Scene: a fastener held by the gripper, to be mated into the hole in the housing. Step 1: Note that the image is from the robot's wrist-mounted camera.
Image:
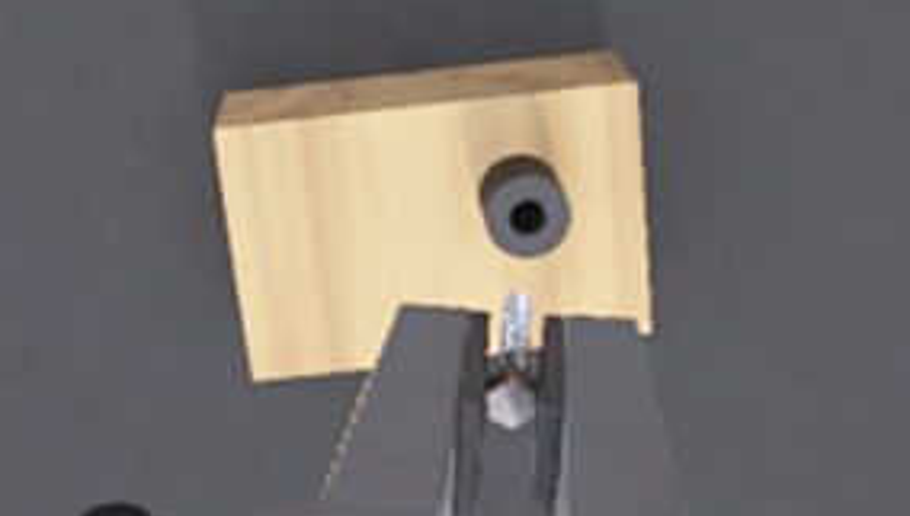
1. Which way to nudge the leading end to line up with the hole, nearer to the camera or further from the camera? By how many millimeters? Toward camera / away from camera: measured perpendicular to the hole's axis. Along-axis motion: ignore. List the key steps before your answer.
Leading end at (518, 303), hole at (528, 218)
Gap along the axis ≈ 16.2 mm
Pushed straight in, it lands at (500, 247)
Its miss has a component of 18.6 px further from the camera
Scale that way ≈ 8.19 px/mm
Offset = 18.6 / 8.19 = 2.3 mm
So: nearer, 2.3 mm
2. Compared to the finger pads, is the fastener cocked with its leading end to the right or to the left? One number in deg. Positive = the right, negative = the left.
0
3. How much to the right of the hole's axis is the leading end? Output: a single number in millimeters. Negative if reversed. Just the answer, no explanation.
-4.1
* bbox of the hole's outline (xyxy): [510, 200, 546, 235]
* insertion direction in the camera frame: [-0.09, -0.26, 0.96]
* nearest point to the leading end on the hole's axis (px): (549, 271)
